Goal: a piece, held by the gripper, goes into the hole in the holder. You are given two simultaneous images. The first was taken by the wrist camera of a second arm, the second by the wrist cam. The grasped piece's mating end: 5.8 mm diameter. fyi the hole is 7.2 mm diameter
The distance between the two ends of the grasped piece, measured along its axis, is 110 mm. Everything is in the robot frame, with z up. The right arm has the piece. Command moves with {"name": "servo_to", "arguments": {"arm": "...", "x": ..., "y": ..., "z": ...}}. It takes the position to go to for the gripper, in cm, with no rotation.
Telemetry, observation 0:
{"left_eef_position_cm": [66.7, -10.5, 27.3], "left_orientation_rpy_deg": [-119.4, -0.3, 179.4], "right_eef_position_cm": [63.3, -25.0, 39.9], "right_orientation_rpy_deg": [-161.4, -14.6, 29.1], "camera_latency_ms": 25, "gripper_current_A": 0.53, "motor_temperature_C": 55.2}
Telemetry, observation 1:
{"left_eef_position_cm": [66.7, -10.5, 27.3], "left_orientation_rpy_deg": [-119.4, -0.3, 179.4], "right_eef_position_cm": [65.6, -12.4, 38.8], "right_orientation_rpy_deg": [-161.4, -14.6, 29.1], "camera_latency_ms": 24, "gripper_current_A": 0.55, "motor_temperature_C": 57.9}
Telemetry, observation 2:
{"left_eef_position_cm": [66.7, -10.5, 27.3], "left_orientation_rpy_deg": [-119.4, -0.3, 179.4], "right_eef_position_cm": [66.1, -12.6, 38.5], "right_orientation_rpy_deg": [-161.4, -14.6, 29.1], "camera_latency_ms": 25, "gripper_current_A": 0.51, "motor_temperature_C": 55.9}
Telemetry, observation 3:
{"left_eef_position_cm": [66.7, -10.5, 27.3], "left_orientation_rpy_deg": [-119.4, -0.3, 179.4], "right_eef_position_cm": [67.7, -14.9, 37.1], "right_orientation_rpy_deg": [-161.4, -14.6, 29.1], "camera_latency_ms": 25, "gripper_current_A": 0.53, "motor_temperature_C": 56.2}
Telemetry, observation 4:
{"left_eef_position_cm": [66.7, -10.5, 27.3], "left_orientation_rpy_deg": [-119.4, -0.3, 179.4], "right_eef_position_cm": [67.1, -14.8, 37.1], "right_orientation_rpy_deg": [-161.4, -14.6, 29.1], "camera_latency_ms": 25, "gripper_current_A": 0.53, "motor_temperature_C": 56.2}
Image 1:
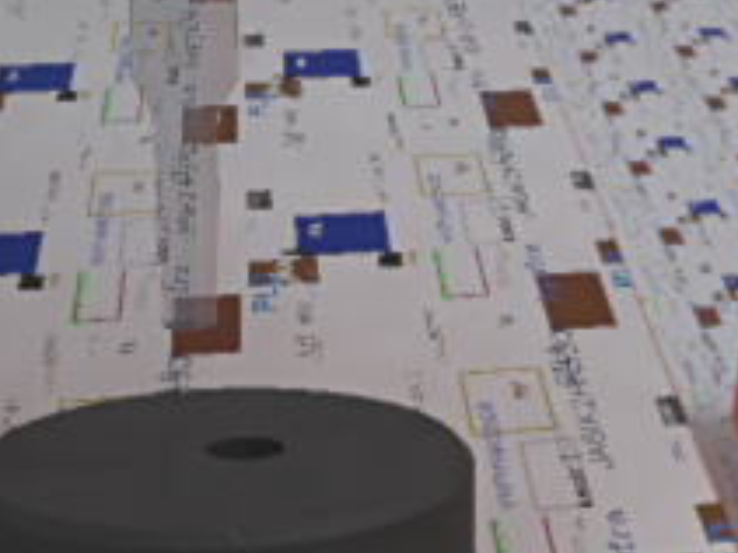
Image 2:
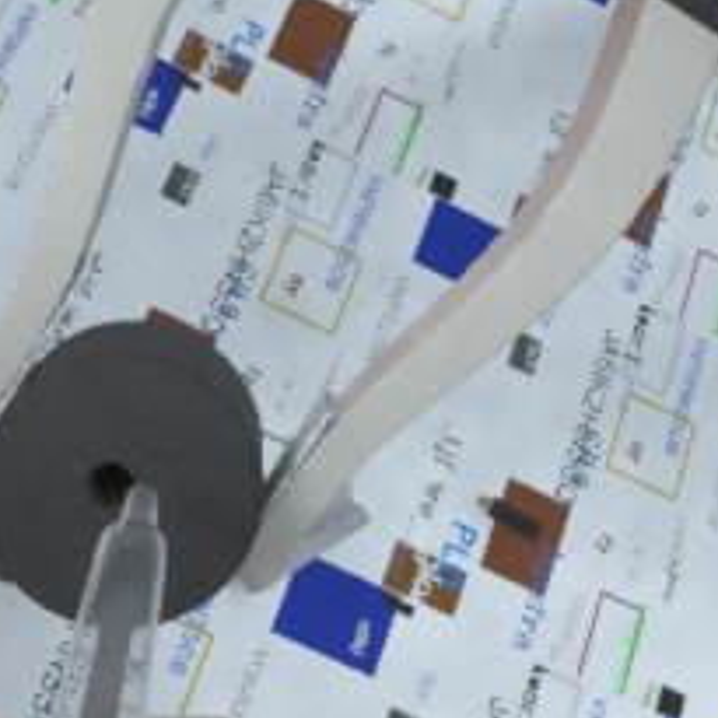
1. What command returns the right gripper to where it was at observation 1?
{"name": "servo_to", "arguments": {"arm": "right", "x": 65.6, "y": -12.4, "z": 38.8}}
